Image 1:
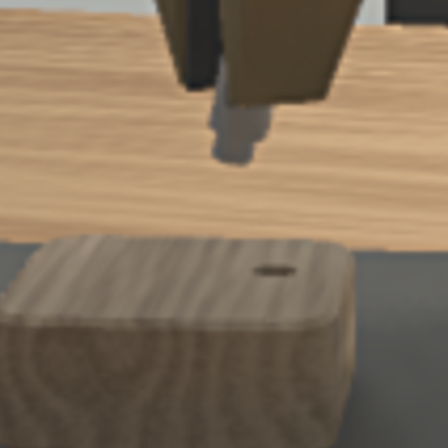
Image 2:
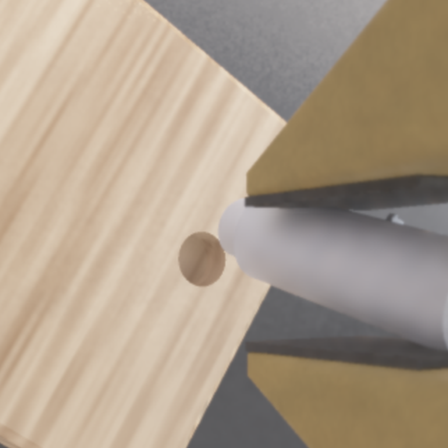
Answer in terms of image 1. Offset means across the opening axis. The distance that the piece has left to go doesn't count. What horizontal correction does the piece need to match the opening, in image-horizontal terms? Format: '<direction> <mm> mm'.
right 7.6 mm

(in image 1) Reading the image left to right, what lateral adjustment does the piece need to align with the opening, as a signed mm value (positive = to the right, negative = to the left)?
+7.6 mm

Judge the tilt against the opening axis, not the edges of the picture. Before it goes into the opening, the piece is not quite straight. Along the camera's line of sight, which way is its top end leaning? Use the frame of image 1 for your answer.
Toward the camera

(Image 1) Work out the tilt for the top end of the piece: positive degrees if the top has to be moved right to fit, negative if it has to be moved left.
-12°
